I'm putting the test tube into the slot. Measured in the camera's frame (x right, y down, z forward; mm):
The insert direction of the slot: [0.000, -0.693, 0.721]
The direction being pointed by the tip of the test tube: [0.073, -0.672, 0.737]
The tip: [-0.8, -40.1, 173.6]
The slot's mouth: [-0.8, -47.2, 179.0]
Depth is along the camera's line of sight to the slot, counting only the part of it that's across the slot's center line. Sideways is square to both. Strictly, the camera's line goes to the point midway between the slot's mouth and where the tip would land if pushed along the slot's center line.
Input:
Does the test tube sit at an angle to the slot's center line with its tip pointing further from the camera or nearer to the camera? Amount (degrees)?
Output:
further, 1°
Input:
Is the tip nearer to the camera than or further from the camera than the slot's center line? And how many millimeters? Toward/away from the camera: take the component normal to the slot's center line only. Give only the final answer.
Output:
further, 1.4 mm
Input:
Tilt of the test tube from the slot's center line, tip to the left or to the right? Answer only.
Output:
right
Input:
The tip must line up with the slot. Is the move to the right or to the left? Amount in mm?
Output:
left, 0.1 mm
